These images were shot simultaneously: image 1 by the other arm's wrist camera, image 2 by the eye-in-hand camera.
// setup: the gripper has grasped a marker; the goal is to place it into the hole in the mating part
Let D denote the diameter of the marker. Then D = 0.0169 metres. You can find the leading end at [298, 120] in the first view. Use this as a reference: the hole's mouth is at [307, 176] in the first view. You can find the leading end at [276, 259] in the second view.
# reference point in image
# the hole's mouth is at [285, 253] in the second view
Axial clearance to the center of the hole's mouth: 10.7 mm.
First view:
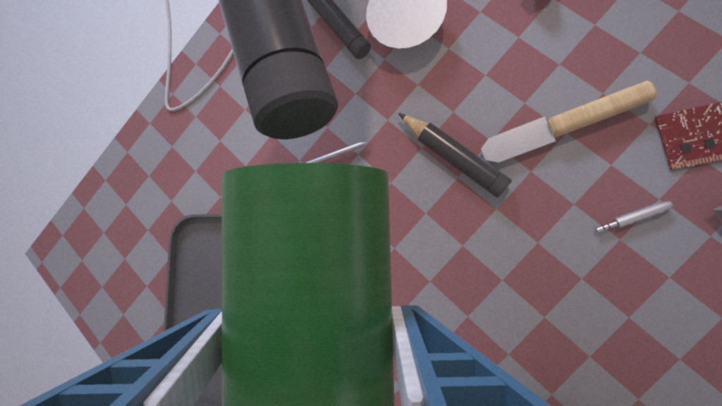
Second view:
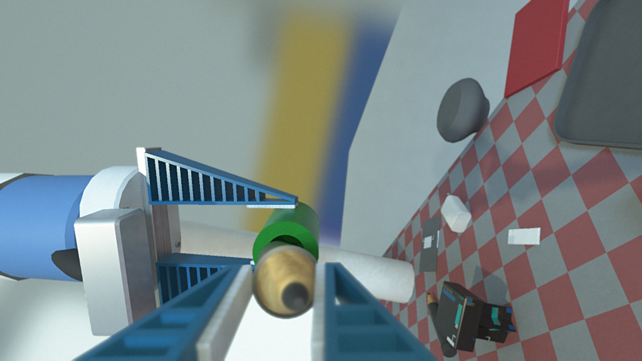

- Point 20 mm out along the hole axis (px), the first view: [306, 79]
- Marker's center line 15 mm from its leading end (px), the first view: [278, 56]
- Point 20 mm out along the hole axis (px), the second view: [280, 270]
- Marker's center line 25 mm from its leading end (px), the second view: [279, 264]
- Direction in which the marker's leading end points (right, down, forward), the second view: [-0.16, 0.16, 0.97]
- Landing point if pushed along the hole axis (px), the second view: [279, 251]
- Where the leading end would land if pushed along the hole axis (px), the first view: [299, 174]

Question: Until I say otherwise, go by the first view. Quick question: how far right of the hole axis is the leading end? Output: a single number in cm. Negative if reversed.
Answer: -0.16

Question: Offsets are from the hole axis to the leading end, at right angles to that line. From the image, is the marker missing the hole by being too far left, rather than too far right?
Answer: Yes

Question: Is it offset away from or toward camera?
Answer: Toward

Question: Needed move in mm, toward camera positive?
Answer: -2.5 mm

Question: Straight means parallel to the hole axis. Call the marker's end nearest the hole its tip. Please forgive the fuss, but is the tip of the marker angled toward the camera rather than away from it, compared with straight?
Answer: Yes

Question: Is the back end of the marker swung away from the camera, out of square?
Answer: Yes

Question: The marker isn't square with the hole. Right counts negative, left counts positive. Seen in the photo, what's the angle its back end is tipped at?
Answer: 15°

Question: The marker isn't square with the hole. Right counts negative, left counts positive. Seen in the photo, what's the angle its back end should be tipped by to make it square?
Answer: -15°

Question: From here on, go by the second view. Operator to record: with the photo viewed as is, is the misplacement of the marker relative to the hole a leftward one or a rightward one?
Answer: Leftward

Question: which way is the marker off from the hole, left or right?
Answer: left
